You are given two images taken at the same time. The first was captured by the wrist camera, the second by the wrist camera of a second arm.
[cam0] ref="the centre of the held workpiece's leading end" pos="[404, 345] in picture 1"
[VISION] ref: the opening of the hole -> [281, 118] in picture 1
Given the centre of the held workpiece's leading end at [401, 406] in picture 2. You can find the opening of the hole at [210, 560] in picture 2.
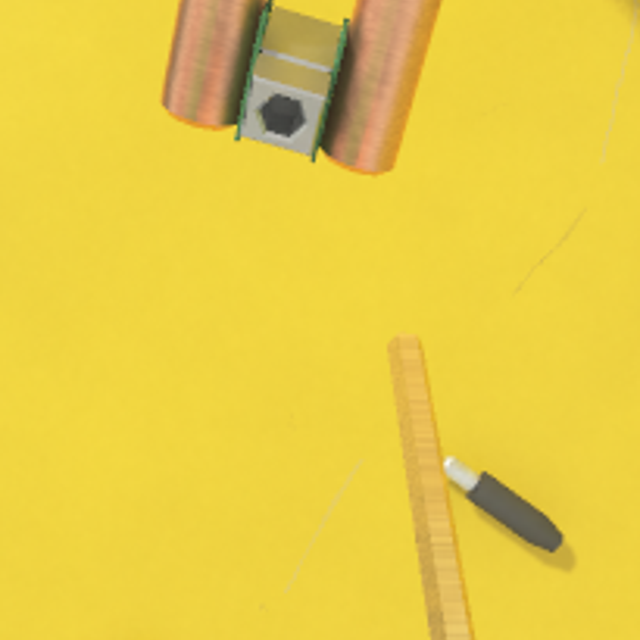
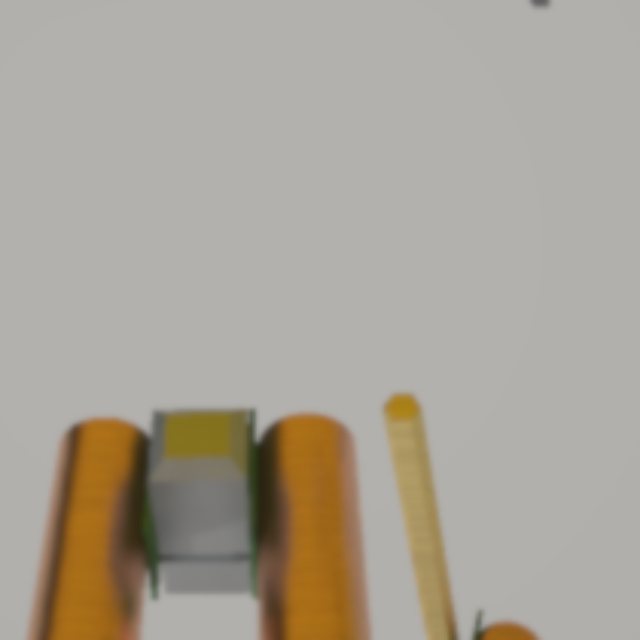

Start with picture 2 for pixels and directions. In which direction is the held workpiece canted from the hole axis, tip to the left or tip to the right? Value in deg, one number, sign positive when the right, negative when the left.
-9
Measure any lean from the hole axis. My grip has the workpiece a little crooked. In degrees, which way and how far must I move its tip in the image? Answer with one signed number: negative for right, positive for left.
-9°
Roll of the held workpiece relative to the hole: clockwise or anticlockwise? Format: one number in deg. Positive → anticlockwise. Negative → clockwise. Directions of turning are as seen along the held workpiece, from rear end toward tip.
8
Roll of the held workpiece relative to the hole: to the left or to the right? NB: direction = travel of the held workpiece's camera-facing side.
Left
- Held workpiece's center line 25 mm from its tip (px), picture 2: [420, 513]
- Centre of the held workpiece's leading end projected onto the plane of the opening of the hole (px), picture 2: [403, 378]
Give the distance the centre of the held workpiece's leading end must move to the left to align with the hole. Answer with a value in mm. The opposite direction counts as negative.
23
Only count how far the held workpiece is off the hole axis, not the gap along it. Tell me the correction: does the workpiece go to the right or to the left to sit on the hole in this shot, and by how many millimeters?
To the left, 23 millimeters
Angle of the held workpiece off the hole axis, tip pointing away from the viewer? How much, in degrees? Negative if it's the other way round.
0
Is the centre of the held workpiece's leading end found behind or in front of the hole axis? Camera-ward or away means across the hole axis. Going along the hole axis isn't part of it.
Behind
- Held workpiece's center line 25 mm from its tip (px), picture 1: [424, 464]
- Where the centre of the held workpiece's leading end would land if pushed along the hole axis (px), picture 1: [406, 321]
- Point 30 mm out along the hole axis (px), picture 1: [249, 241]
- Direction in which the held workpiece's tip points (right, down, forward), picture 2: [-0.19, -0.68, -0.71]
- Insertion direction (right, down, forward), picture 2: [-0.04, -0.69, -0.73]
